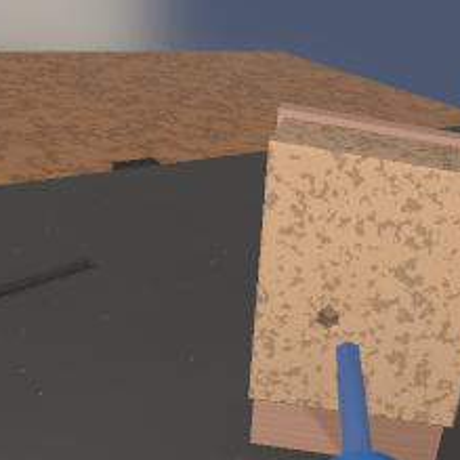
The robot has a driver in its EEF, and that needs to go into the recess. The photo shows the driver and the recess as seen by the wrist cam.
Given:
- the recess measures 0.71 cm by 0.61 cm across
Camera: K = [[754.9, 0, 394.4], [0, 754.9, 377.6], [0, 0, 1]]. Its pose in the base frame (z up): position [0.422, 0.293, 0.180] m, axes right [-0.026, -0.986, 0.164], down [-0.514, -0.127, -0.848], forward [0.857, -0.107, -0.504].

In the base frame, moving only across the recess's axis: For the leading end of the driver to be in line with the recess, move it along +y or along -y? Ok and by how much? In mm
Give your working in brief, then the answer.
Move right ≈ -6.6 mm, along [-0.04, -1.00, -0.03]
Move to the far side ≈ 12.9 mm, along [0.00, 0.03, -1.00]
y: -6.6 × -1.0 + 12.9 × 0.03 = 7.0 mm
Final answer: +y, 7.0 mm

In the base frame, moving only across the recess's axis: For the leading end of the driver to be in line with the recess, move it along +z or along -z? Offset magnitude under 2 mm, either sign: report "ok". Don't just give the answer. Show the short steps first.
Move right ≈ -6.6 mm, along [-0.04, -1.00, -0.03]
Move to the far side ≈ 12.9 mm, along [0.00, 0.03, -1.00]
z: -6.6 × -0.03 + 12.9 × -1.0 = -12.7 mm
Final answer: -z

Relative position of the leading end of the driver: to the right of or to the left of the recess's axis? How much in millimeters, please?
right, 6.6 mm

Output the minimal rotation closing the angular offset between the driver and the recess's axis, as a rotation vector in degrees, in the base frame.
[0, 11, -9]

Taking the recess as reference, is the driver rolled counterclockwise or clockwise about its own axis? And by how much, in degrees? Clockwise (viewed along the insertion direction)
counterclockwise, 7°

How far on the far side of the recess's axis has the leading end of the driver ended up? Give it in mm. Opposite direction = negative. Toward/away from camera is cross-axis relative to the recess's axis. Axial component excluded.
-12.9

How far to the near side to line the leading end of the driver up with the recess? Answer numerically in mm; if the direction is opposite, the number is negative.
-12.9

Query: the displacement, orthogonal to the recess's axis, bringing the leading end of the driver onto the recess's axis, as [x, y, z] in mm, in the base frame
[0.3, 6.9, -12.7]

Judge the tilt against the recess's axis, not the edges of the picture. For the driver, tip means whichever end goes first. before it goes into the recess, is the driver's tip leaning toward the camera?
yes

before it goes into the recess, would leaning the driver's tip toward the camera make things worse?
yes

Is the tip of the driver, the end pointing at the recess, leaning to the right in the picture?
No

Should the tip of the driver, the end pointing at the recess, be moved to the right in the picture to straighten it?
Yes
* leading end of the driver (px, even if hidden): (347, 349)
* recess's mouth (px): (328, 319)
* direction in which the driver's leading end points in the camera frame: [-0.11, -0.68, 0.72]
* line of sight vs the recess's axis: 27°
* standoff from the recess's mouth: 40.7 mm
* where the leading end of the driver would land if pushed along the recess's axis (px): (356, 285)
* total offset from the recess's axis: 14.5 mm
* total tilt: 14°
